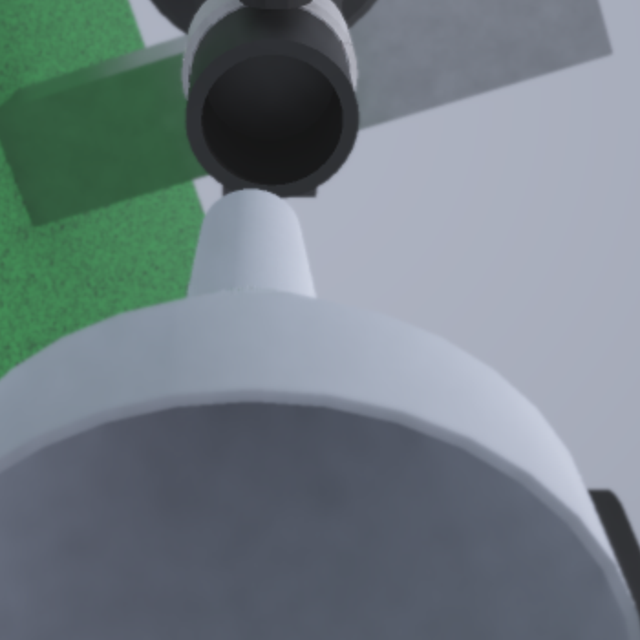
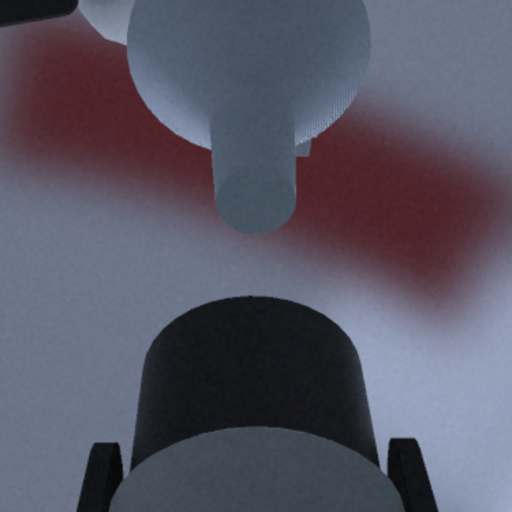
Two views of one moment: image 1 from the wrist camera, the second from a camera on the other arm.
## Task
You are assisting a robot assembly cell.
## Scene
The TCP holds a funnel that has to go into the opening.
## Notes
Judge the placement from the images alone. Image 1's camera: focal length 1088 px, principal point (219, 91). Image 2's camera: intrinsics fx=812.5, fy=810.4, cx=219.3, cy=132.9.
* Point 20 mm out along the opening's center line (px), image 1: (275, 182)
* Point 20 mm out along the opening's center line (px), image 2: (248, 268)
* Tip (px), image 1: (250, 233)
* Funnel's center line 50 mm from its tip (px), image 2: (248, 58)
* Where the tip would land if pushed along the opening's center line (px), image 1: (249, 129)
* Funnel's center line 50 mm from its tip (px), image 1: (252, 551)
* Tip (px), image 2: (255, 201)
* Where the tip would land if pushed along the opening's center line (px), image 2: (262, 358)
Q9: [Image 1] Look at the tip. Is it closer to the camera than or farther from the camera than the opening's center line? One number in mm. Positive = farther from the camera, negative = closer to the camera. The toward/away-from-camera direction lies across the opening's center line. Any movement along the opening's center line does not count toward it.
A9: 1.2
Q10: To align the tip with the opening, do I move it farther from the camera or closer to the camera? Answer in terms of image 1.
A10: Closer
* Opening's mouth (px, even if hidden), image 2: (251, 379)
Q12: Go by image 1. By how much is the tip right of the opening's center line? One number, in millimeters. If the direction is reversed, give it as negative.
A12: -3.3
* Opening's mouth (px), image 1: (272, 121)
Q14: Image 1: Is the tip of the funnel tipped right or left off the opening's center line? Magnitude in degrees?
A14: 0 deg
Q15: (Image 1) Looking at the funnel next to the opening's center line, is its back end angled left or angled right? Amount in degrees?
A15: 0 deg
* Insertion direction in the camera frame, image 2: [-0.01, 0.50, -0.87]
